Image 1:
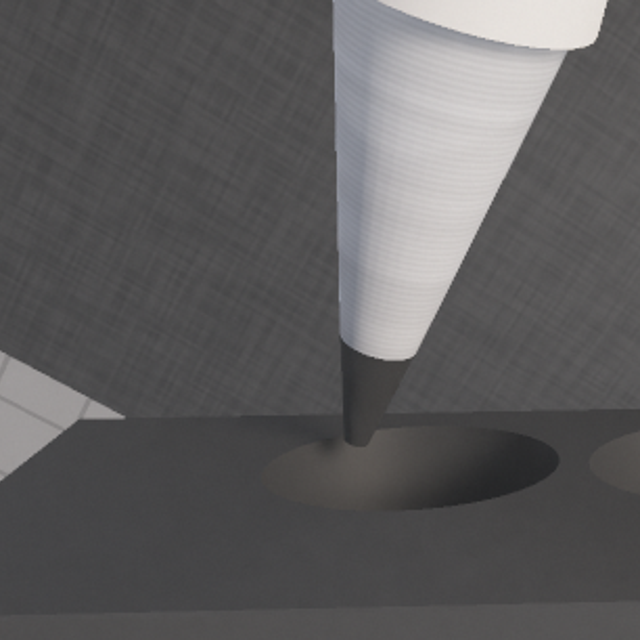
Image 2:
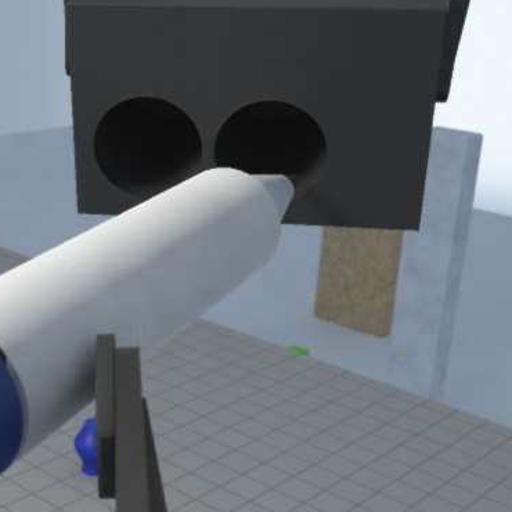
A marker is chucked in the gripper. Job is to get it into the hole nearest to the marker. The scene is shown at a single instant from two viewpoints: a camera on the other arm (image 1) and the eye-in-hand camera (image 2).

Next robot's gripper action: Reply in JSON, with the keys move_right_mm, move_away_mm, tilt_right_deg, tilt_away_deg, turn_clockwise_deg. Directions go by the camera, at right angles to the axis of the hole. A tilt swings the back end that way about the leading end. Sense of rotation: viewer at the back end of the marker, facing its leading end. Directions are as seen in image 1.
{"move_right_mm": 3.9, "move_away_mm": -5.8, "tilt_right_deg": -16, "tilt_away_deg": 15, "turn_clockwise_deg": 0}
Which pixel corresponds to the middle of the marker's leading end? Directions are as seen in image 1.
[356, 440]
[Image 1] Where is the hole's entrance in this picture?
[412, 465]
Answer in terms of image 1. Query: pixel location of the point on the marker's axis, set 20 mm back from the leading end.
[412, 190]
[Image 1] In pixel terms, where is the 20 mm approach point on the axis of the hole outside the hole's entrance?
[388, 179]
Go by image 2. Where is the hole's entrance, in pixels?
[269, 153]
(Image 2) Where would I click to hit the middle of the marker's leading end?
[294, 179]
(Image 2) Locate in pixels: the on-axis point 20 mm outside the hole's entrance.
[264, 200]
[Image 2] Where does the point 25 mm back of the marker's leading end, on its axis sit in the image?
[246, 210]
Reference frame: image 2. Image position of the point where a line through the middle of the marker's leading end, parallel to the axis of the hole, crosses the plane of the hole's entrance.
[294, 178]
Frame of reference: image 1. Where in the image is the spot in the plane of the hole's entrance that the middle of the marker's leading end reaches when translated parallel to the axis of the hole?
[356, 446]
